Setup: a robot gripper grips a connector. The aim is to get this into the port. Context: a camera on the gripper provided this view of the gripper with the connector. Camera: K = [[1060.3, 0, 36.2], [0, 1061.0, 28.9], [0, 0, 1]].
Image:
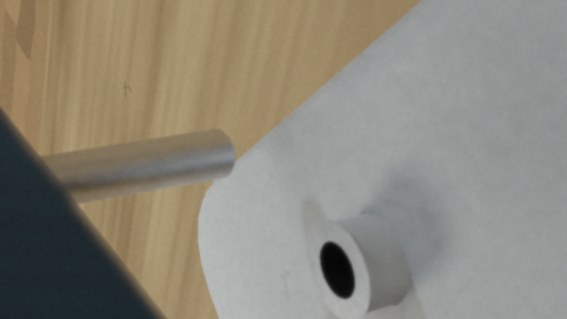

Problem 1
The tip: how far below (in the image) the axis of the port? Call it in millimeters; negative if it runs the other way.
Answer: -10.6
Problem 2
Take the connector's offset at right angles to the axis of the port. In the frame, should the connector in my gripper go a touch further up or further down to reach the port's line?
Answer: down
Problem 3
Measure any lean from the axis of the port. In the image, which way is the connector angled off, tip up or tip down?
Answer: Tip down
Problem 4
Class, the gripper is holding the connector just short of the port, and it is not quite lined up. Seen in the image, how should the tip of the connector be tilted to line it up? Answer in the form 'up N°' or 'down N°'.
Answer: up 3°
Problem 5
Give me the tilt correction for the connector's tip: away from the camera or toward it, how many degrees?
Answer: Toward the camera, 2°
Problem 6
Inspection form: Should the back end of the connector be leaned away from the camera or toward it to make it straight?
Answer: The back end should be leaned 2° away from the camera.
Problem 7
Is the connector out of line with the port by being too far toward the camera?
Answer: No
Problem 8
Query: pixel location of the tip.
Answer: (226, 151)
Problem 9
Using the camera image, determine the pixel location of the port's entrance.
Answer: (337, 270)
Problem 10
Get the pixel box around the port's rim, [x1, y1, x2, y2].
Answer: [320, 241, 355, 299]
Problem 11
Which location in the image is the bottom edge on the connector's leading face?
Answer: (230, 168)
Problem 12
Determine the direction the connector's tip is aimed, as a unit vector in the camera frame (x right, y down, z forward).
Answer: [0.93, -0.11, 0.35]
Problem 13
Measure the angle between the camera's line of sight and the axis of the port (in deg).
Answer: 59
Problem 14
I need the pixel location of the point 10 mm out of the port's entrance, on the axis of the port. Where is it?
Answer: (218, 303)
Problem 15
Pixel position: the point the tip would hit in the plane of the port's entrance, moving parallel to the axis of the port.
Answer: (254, 145)
